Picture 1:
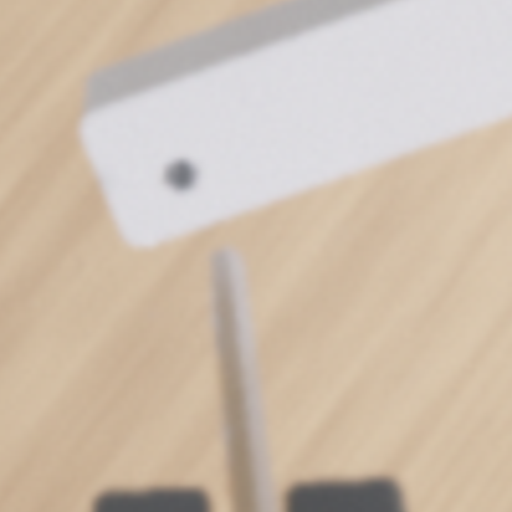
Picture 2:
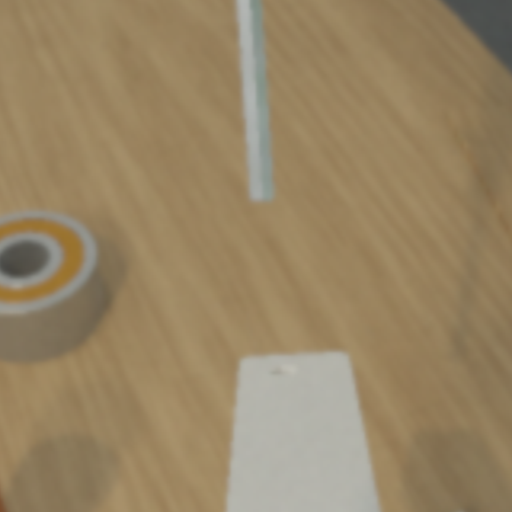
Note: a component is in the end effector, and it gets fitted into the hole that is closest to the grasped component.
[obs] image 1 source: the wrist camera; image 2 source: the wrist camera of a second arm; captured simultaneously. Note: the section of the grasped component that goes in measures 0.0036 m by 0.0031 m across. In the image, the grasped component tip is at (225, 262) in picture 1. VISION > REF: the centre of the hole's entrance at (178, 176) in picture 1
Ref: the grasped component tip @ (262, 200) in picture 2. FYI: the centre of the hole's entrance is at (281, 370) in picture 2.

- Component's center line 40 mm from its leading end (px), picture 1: (247, 453)
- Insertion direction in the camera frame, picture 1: [-0.01, -0.41, 0.91]
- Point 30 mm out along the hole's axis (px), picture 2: (269, 165)
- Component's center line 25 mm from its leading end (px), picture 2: (250, 19)
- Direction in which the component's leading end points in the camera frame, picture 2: [0.06, 0.93, 0.36]
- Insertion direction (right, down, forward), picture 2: [0.06, 0.93, 0.36]
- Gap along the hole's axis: 25.6 mm
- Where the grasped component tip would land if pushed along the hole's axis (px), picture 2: (273, 378)
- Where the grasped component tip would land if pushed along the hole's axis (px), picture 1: (215, 174)
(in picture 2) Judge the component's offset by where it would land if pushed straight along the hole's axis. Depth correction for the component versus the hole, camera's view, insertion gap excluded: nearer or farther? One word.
farther
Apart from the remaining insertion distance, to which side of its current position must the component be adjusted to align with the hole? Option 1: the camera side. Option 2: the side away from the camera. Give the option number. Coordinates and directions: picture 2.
2
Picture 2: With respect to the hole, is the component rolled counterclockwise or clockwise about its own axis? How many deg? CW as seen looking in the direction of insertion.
Can't tell exactly from this view: probably between 19.0° clockwise and 17.0° counterclockwise. I'd look again from closer, or from another side.
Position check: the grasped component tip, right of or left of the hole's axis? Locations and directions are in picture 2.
Left
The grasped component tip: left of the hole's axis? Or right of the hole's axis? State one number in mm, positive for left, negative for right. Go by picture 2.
1.3
